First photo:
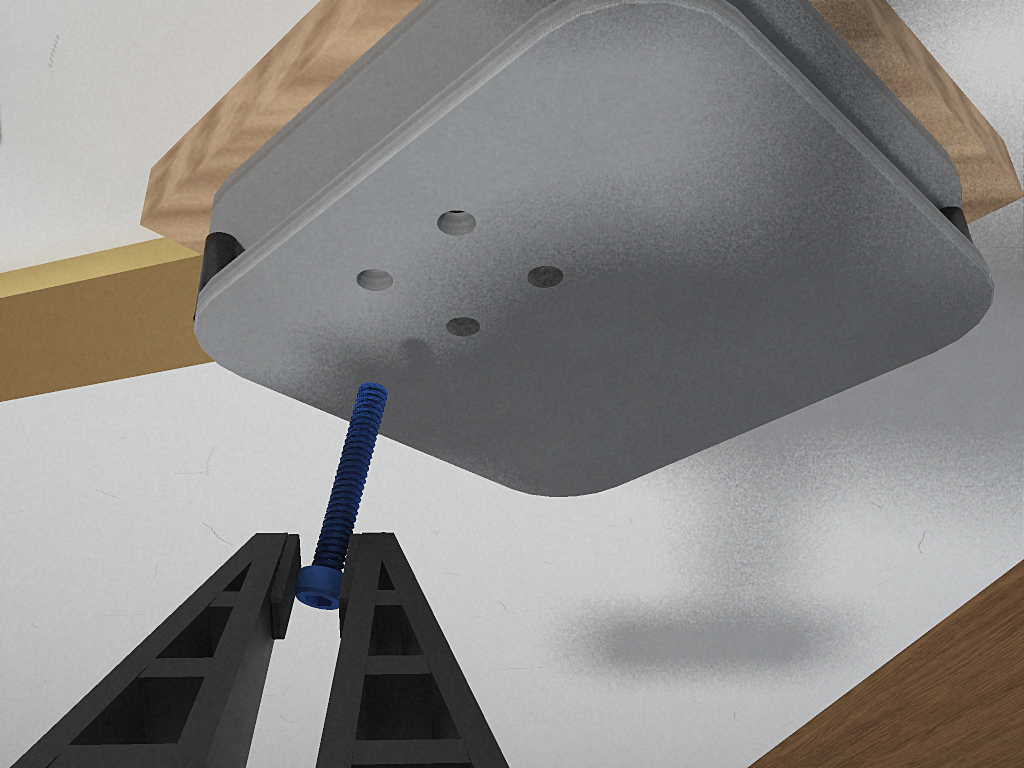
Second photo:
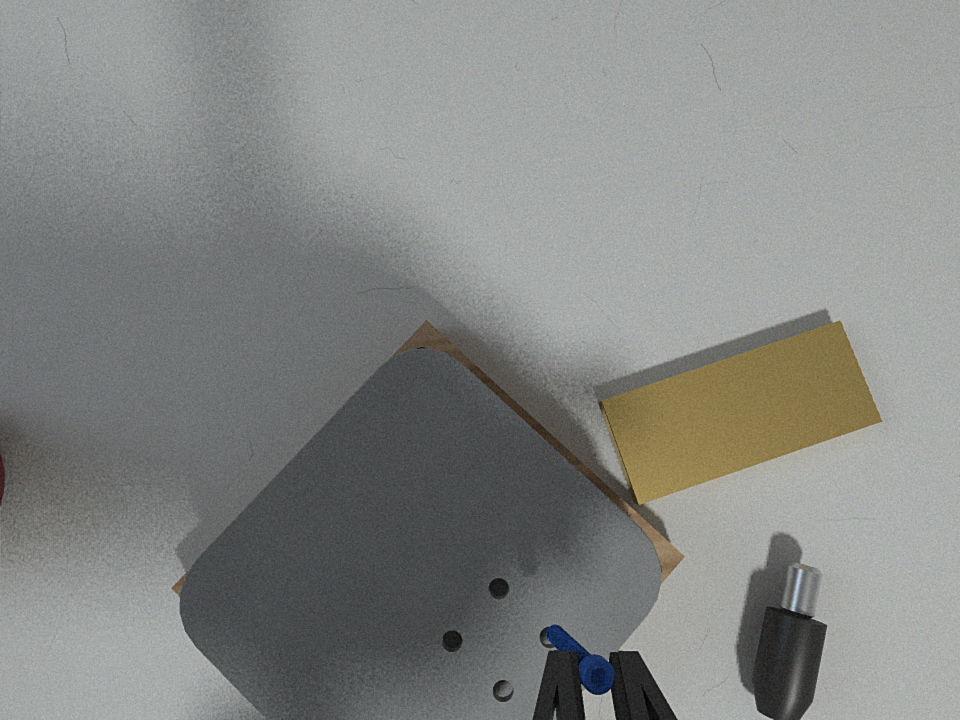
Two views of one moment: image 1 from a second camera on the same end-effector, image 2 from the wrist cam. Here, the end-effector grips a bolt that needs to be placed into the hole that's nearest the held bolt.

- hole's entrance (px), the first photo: (374, 280)
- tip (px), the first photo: (373, 389)
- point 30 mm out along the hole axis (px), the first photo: (364, 477)
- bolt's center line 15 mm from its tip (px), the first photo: (347, 489)
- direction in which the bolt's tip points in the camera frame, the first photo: [0.15, -0.83, 0.54]
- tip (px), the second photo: (554, 633)
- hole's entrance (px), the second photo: (549, 637)
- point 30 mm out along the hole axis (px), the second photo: (563, 675)
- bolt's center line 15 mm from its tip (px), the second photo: (574, 653)
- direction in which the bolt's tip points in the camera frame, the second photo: [-0.17, 0.12, 0.98]
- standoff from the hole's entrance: 15 mm
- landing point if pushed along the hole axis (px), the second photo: (548, 618)
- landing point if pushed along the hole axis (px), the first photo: (378, 298)
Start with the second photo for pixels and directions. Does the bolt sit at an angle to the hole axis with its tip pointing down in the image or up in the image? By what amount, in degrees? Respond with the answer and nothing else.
1 degree up
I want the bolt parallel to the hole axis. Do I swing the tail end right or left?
left
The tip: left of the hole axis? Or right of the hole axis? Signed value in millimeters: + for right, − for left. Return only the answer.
0
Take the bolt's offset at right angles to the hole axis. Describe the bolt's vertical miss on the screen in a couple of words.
Too far up
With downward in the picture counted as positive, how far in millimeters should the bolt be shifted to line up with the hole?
+4 mm
